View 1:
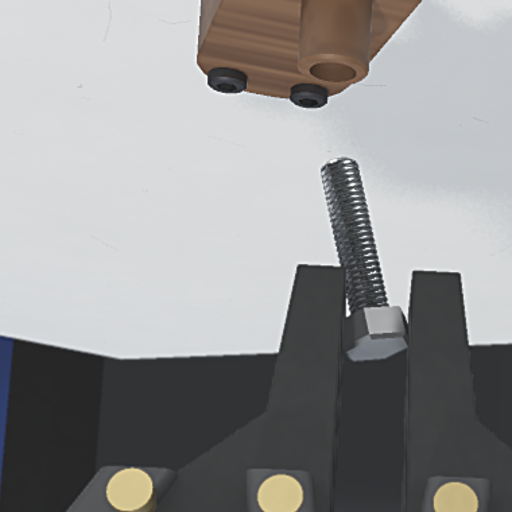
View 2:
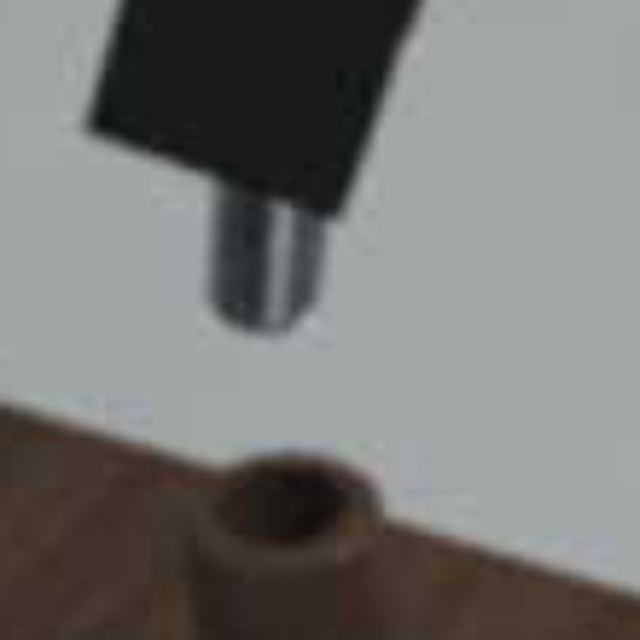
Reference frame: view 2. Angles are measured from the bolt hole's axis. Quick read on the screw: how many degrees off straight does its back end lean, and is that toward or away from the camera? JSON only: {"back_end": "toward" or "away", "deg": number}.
{"back_end": "toward", "deg": 17}

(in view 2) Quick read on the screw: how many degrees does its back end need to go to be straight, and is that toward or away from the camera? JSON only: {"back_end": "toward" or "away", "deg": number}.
{"back_end": "away", "deg": 17}

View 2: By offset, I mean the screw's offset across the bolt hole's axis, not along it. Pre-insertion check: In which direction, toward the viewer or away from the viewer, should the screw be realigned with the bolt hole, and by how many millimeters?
Away from the viewer, 1.5 mm

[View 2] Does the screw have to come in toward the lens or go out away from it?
out

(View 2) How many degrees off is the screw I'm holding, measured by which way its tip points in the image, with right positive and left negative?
-6°

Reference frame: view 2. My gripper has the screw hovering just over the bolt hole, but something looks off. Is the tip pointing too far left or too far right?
Too far left.

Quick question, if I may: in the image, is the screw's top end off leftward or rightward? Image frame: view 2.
It is off 6° rightward.
